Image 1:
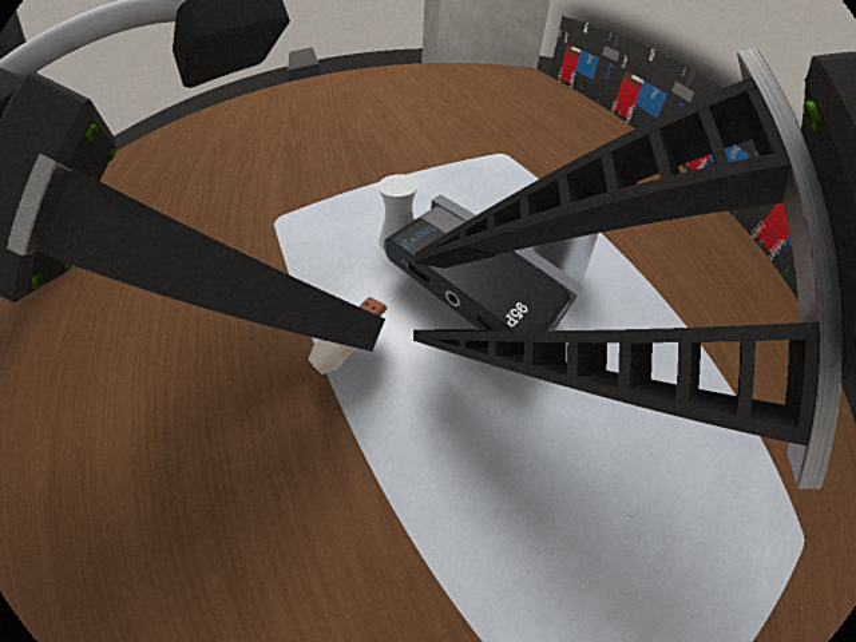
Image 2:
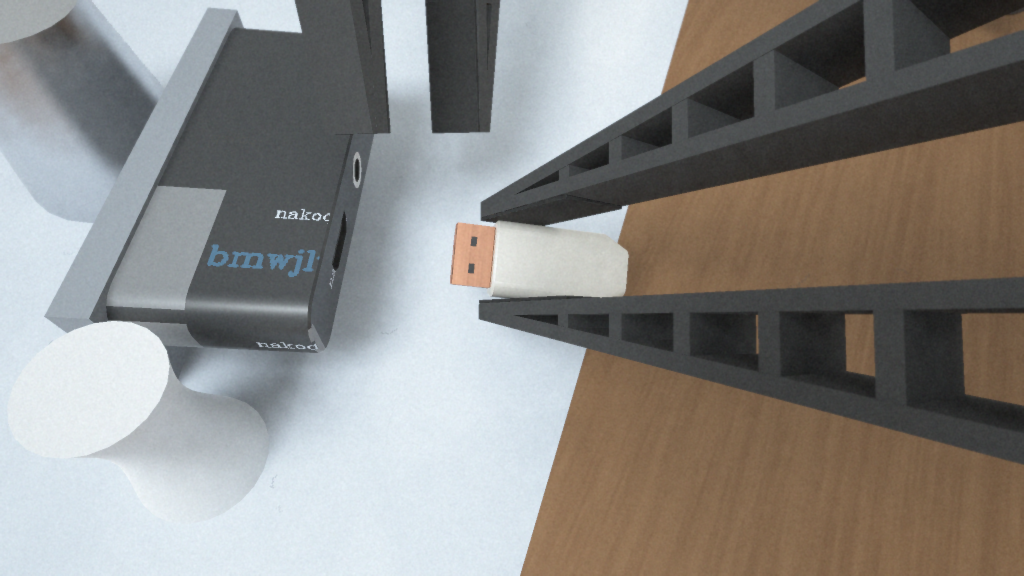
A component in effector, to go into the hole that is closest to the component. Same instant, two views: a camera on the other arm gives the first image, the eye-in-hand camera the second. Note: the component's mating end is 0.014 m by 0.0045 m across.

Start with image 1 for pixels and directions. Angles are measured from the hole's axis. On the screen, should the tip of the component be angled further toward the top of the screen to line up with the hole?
No
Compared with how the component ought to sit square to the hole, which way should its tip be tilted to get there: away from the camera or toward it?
Away from the camera
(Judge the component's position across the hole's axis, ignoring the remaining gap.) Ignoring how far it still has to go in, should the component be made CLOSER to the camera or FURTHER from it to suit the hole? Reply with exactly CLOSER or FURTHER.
CLOSER
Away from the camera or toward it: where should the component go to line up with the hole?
Toward it
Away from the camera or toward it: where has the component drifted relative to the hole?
Away from it
